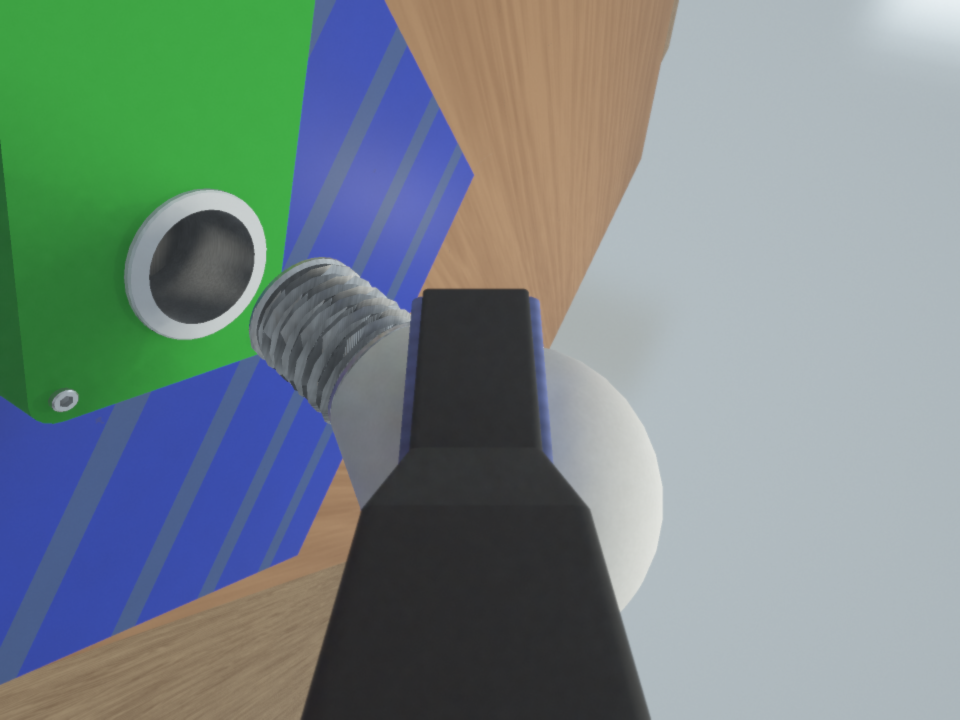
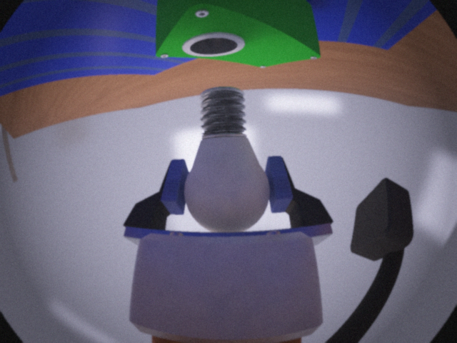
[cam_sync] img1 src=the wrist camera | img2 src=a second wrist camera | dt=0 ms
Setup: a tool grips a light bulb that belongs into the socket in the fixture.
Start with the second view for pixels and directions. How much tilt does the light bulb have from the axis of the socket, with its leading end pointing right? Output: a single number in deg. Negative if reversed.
1
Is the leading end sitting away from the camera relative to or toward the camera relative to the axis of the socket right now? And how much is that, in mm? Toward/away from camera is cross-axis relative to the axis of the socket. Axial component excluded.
0 mm
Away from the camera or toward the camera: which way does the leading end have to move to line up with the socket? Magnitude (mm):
0 mm
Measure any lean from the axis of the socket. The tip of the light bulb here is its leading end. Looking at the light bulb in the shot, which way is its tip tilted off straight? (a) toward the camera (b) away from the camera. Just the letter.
b
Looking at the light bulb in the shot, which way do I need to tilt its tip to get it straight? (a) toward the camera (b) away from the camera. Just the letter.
a
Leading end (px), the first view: (303, 309)
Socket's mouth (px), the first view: (207, 268)
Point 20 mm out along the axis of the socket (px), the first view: (274, 301)
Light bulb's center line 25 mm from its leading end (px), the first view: (384, 379)
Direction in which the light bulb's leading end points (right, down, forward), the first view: [-0.74, -0.57, 0.37]
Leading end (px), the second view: (222, 93)
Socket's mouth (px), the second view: (213, 47)
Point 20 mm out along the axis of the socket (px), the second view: (215, 78)
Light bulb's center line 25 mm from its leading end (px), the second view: (224, 137)
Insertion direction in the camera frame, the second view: [-0.06, -0.93, -0.36]
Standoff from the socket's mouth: 29 mm
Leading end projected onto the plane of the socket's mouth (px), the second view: (218, 46)
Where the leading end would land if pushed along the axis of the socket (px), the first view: (201, 260)
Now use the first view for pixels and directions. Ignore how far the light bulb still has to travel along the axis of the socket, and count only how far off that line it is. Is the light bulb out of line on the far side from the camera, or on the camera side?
On the camera side, 3 mm.
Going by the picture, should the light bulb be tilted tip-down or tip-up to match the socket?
tip-down
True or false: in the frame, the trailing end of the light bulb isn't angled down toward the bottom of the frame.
False
